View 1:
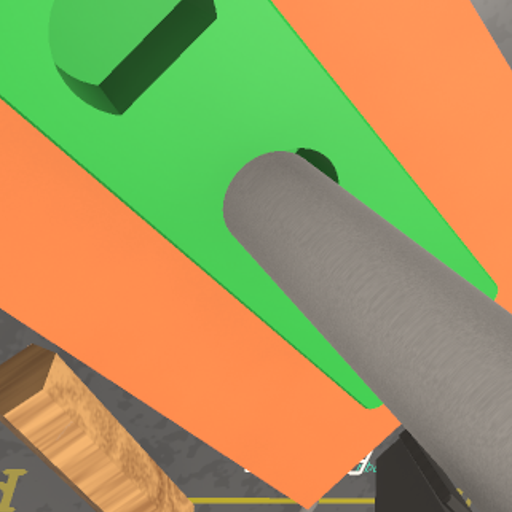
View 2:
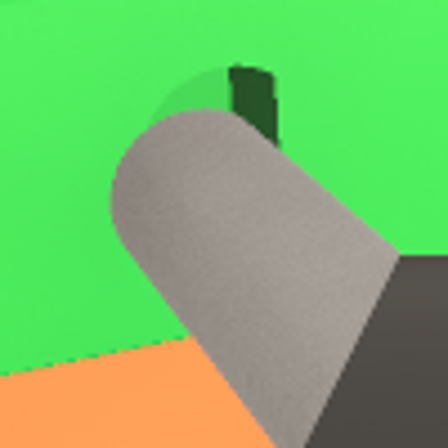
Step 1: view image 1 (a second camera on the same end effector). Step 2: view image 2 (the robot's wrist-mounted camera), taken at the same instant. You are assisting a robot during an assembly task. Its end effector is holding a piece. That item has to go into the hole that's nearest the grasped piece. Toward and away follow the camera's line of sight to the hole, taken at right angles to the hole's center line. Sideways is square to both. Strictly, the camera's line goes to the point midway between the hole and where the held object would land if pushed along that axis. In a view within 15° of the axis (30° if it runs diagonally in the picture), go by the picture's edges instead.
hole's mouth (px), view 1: (292, 196)
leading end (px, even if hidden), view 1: (268, 197)
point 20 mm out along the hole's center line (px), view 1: (333, 234)
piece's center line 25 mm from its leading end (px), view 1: (324, 248)
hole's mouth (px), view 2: (230, 152)
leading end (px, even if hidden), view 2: (195, 191)
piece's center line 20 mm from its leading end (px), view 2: (246, 245)
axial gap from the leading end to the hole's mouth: 2 mm
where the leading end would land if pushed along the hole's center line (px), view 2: (192, 187)
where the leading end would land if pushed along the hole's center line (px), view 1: (265, 195)
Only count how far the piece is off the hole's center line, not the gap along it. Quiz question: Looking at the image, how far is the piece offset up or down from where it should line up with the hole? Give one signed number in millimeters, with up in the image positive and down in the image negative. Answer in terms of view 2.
-4 mm
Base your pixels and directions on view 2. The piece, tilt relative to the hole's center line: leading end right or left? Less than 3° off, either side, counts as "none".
none
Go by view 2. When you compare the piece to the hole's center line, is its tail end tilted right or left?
right
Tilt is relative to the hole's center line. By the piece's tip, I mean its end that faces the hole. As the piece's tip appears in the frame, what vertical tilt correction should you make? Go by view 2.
Tip tilted up
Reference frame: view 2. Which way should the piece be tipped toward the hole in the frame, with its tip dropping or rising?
rising
